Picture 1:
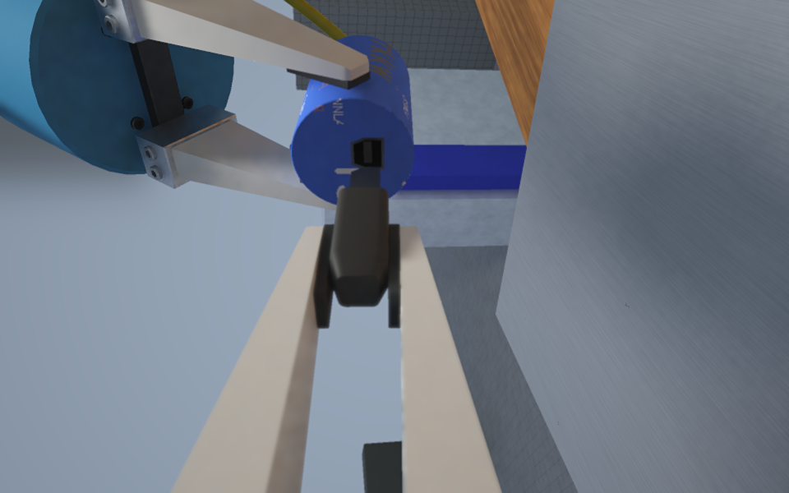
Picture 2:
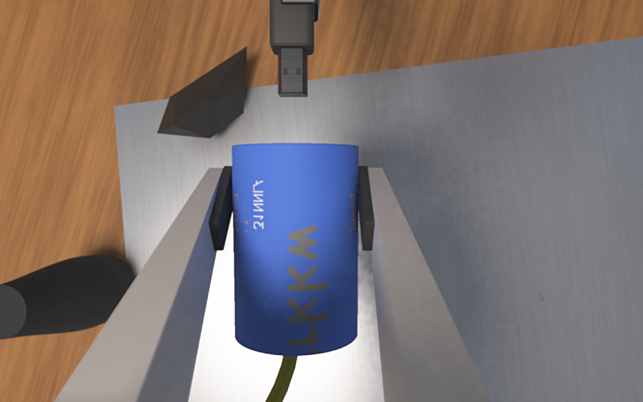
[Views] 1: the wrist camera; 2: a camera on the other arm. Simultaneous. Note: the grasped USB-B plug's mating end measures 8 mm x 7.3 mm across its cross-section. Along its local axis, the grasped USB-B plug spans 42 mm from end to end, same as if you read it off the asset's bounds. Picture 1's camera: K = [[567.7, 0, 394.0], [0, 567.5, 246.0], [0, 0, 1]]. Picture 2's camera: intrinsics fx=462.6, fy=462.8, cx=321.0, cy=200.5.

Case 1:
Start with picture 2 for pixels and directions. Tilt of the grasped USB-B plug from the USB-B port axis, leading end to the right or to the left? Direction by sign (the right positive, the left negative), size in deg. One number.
0
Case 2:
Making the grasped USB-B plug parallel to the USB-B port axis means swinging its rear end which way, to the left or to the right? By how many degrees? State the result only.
0 degrees
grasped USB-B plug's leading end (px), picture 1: (366, 180)
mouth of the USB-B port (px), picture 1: (367, 153)
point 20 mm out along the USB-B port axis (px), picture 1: (364, 193)
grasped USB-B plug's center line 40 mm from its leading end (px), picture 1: (358, 286)
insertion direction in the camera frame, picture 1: [0.00, -0.61, 0.79]
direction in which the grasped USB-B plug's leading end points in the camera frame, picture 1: [0.00, -0.61, 0.79]
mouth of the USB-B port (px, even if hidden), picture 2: (293, 147)
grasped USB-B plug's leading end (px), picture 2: (292, 95)
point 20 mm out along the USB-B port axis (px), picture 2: (292, 73)
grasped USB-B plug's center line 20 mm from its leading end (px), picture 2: (292, 20)
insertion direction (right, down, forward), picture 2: [0.00, 1.00, 0.07]
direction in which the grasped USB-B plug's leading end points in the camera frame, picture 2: [0.00, 1.00, 0.07]
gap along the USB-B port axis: 14.2 mm
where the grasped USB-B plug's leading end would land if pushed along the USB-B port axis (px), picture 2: (293, 147)
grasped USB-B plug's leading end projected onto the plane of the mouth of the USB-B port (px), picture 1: (367, 153)
